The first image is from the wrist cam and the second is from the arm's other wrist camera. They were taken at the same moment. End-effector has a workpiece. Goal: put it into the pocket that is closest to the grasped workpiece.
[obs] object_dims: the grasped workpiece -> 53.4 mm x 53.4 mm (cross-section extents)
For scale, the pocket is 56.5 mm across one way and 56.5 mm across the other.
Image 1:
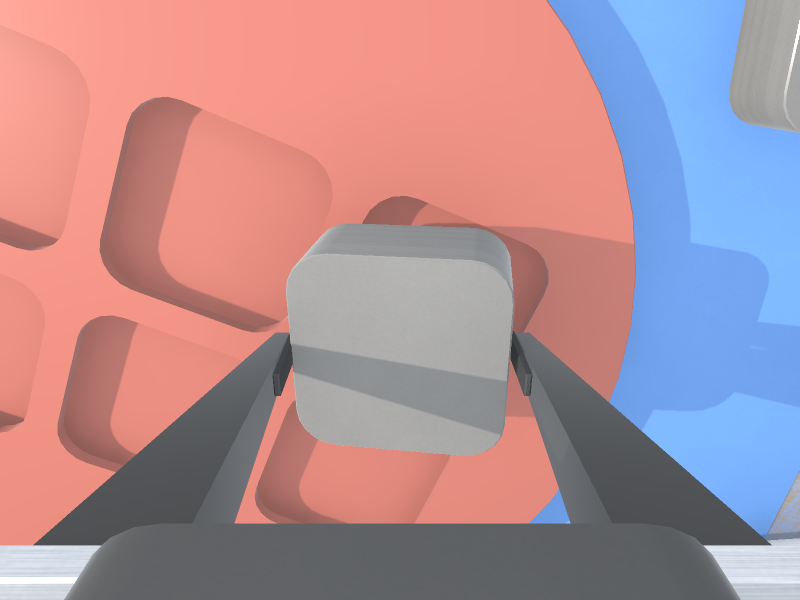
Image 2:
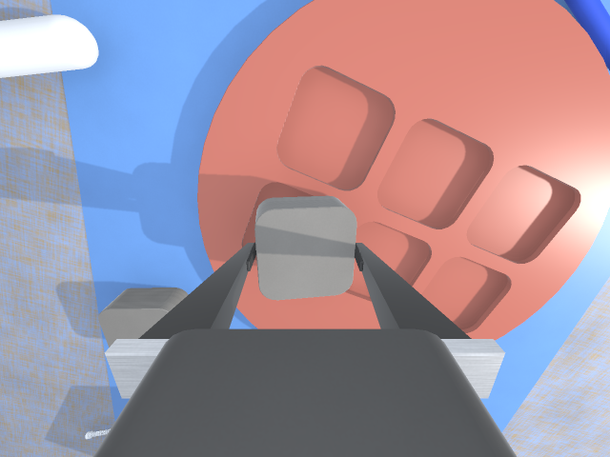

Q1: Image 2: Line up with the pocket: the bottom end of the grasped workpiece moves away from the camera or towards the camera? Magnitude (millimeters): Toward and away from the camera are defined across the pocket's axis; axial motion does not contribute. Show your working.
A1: Image 2: leading end at (301, 238), pocket at (291, 232)
Image 1: leading end at (410, 316), pocket at (432, 308)
Let g be the gap along the axis, d the offset away from image 2's camera, and s the offset to the right in image 2
s ≈ 6.5 mm
In image 2 it looks 2.7 mm out along the axis: 0.39 g + 0.92 d - 0.04 s = 2.7
In image 1 it looks 1.6 mm out along the axis: 0.39 g - 0.9 d - 0.19 s = 1.6
Solving: g = 7.4 mm, d = 0.1 mm
Answer: 0.1 mm towards
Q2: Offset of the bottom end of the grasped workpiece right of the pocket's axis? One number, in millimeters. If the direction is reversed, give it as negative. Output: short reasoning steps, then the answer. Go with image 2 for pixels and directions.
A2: Leading end at (301, 238), pocket at (291, 232)
Gap along the axis ≈ 7.5 mm
Pushed straight in, it lands at (301, 233)
Its miss has a component of 9.9 px right
Scale that way ≈ 1.53 px/mm
Offset = 9.9 / 1.53 = 6.5 mm
Answer: +6.5
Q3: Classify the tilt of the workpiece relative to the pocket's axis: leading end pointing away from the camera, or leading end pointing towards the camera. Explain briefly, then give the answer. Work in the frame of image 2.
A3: Leading end at (301, 238)
20 mm back along its center line: (305, 251)
If it were straight, that would be at (300, 252)
The difference has a component of 1.4 px towards the camera
At about 1.61 px/mm, that's 1.4 / 1.61 = 0.9 mm
Its rear end leans asin(0.9 / 20) = 3° that way, so its leading end points away from the camera
Answer: away
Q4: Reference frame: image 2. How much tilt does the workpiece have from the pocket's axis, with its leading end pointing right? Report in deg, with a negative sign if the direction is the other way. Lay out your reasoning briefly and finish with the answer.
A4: Leading end at (301, 238)
20 mm back along its center line: (305, 251)
If it were straight, that would be at (300, 252)
The difference has a component of 4.8 px right
At about 1.8 px/mm, that's 4.8 / 1.8 = 2.7 mm
Its rear end leans asin(2.7 / 20) = 8° that way, so its leading end points left
Answer: -8
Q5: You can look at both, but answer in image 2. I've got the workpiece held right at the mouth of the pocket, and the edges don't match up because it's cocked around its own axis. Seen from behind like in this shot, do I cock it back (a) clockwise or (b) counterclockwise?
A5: a
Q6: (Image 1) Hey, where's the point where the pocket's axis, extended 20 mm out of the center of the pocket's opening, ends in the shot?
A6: (435, 338)
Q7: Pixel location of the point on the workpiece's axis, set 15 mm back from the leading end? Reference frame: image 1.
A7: (403, 341)
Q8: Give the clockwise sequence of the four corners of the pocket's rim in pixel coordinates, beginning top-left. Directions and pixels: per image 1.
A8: (378, 182), (563, 259), (477, 415), (309, 354)
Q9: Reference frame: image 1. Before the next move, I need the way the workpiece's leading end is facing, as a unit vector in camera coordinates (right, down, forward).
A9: [0.14, -0.40, 0.91]
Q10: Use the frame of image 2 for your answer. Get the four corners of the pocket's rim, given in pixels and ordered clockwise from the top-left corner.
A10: (265, 176), (349, 210), (314, 281), (237, 253)
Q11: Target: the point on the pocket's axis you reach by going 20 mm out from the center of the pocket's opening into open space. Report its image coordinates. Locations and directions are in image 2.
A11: (289, 246)
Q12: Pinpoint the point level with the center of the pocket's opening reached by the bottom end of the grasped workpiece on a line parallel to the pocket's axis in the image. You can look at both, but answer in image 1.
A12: (410, 306)
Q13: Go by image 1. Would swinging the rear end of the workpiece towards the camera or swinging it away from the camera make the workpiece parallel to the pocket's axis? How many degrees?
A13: 1° towards
